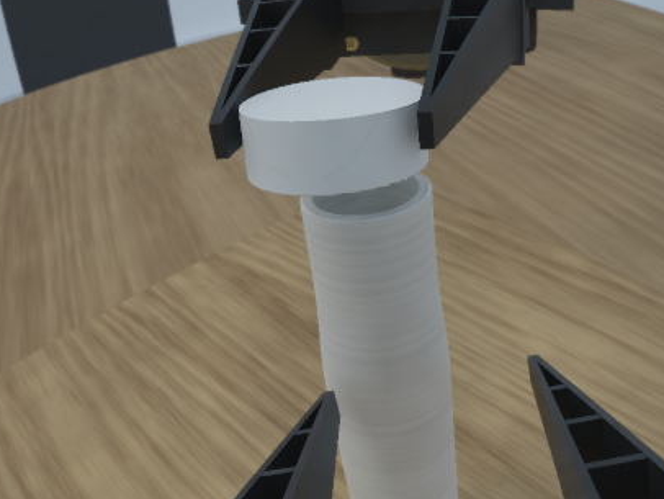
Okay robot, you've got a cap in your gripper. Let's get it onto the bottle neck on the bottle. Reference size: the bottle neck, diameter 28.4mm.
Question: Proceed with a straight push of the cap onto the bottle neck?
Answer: No. Tilt the cap's top 2.2° left and 5.2° to the near side, pivoting on its leading end. Shift the cap 4.8 mm right and 13.7 mm to the far side. Then push it straight on.
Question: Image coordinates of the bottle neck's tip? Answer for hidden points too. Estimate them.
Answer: (365, 189)
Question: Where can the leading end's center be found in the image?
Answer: (338, 164)
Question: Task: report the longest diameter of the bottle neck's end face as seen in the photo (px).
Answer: 127
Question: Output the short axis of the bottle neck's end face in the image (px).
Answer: 54
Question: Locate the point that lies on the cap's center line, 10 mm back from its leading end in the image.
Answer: (333, 113)
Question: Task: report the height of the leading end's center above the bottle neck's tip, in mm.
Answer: 12.7
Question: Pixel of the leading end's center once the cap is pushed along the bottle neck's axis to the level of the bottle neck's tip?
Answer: (345, 222)
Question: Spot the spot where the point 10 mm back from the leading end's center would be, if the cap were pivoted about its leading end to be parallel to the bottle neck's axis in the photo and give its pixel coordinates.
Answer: (331, 115)
